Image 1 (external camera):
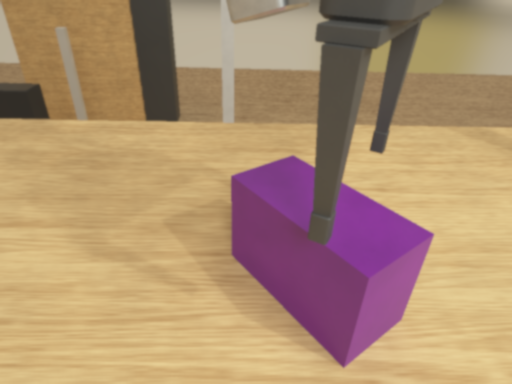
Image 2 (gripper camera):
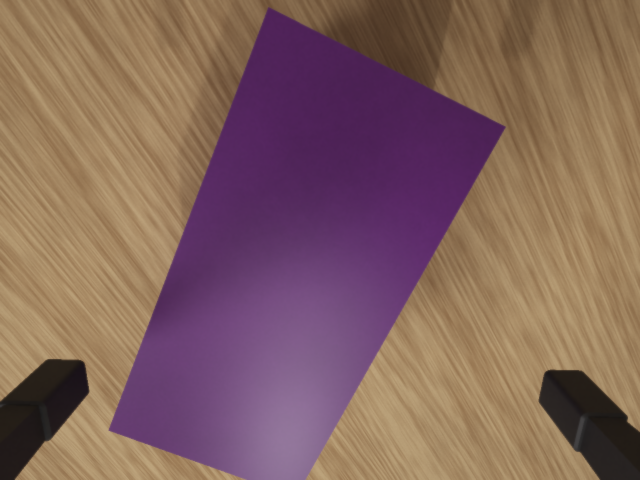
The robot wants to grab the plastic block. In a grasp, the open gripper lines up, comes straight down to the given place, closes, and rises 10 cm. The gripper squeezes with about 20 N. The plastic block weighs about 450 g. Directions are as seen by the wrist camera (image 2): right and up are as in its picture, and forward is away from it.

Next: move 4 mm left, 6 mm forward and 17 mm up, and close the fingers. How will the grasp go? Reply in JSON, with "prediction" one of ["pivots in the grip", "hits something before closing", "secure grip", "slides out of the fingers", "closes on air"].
{"prediction": "closes on air"}

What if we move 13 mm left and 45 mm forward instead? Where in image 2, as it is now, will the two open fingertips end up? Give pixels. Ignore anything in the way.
(122, 332) and (433, 339)
